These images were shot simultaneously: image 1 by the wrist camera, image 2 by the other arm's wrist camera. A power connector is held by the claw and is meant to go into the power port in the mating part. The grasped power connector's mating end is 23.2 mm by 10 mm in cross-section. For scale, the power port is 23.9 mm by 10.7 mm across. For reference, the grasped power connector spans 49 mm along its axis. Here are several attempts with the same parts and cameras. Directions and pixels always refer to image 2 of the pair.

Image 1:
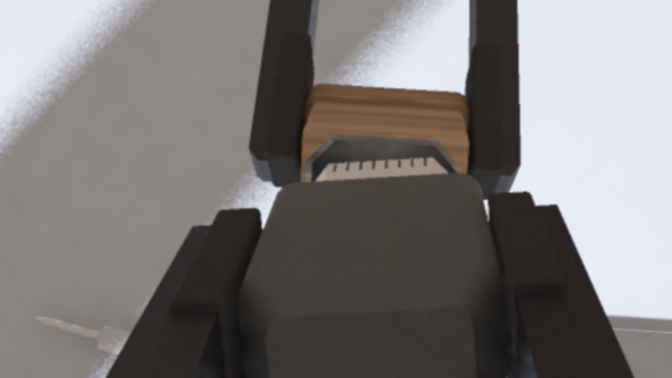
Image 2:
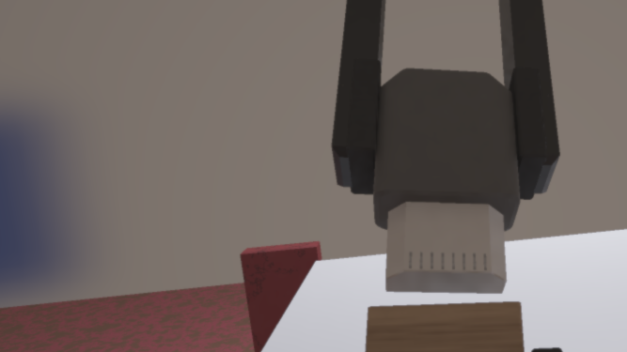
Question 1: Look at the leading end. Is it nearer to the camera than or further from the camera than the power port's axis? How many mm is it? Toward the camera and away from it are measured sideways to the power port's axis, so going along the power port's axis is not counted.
0.1 mm further

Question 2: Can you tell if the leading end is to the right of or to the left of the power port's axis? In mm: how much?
0.0 mm

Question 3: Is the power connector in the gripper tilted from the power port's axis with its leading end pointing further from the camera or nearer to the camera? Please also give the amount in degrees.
0°

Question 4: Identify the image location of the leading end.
(446, 283)

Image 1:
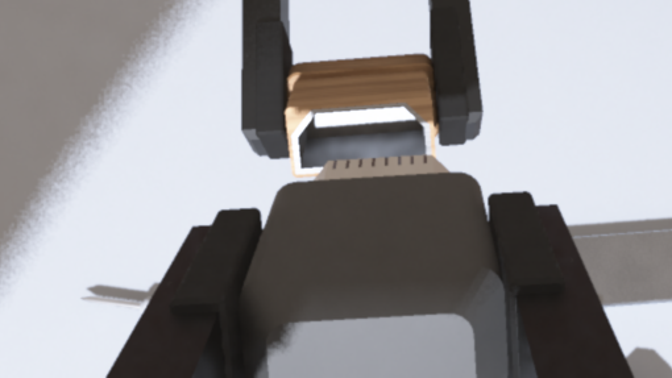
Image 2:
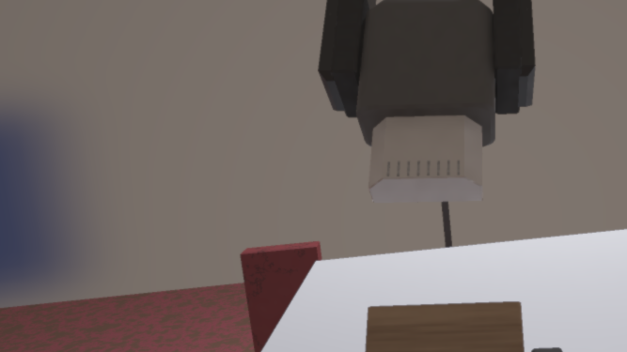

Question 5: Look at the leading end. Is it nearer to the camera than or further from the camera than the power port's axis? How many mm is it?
1.8 mm nearer

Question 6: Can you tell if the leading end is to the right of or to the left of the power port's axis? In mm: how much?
4.1 mm left

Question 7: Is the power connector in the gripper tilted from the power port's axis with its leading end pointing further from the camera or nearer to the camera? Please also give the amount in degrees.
3° further

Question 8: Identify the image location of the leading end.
(425, 190)

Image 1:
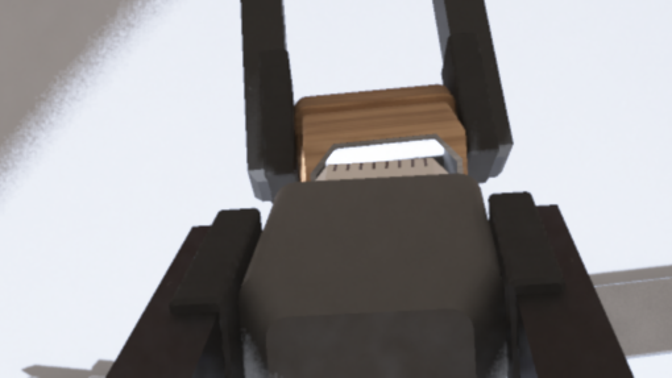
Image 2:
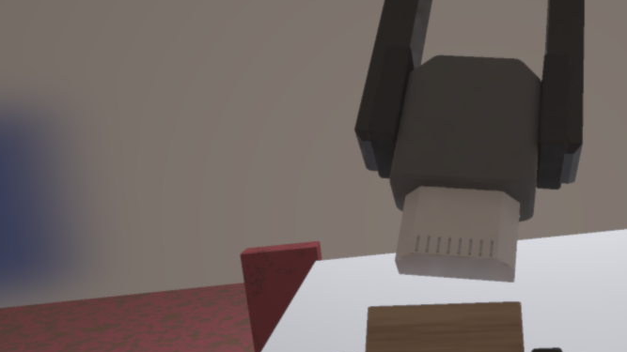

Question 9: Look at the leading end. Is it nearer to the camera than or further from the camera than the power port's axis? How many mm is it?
1.1 mm nearer

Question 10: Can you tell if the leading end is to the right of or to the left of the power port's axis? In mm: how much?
1.6 mm right

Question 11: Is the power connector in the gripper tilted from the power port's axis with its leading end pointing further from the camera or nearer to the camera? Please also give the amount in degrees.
1° further

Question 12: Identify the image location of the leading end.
(454, 268)

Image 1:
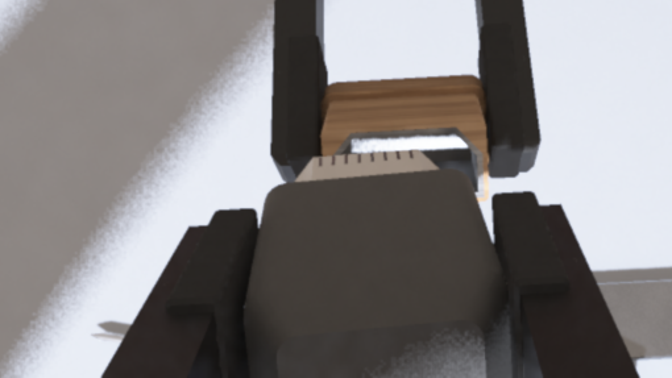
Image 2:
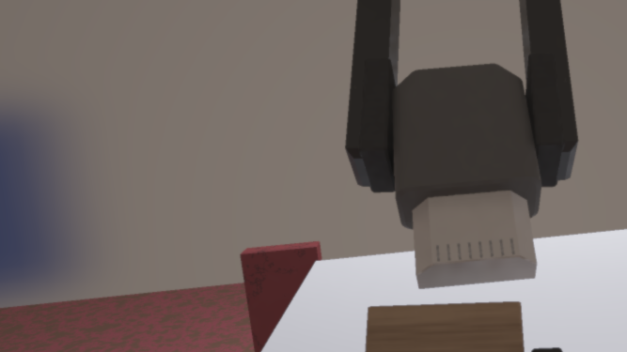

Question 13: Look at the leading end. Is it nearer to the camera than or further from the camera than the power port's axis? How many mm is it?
1.2 mm nearer

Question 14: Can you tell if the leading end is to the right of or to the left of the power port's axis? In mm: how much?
5.9 mm right

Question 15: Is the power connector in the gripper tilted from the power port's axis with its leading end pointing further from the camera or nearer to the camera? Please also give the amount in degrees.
2° nearer

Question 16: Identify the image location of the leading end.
(476, 272)

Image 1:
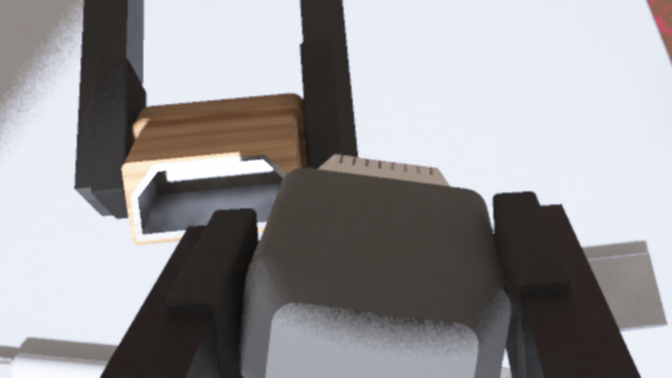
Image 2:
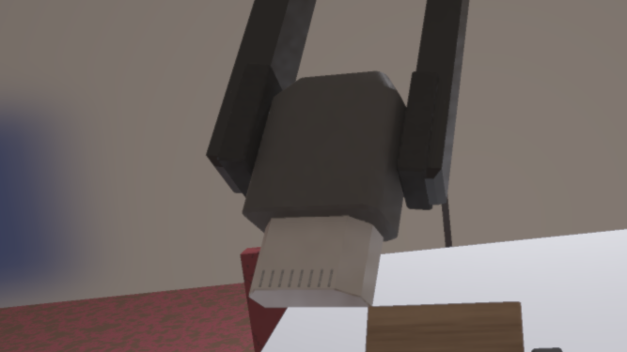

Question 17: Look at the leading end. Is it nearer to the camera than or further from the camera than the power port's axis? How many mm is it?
4.6 mm further

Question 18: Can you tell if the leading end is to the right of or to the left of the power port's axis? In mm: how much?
26.3 mm left

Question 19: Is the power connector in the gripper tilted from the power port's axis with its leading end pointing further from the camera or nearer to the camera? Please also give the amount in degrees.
5° further

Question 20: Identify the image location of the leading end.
(305, 299)

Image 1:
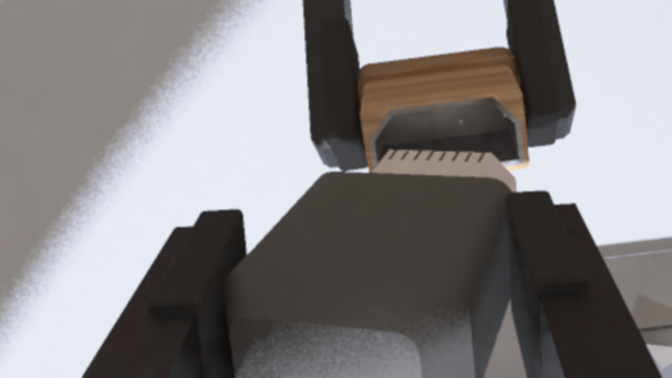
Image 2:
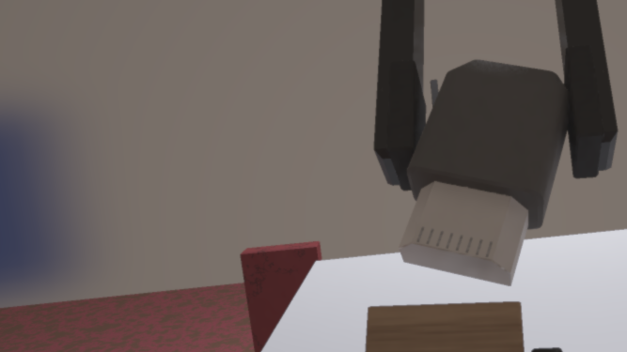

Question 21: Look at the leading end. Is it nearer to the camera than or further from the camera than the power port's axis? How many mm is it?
2.2 mm further

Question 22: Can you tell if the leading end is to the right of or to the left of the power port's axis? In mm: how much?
1.5 mm right

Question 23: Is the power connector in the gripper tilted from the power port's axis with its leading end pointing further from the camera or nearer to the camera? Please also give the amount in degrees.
1° further

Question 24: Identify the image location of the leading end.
(453, 263)
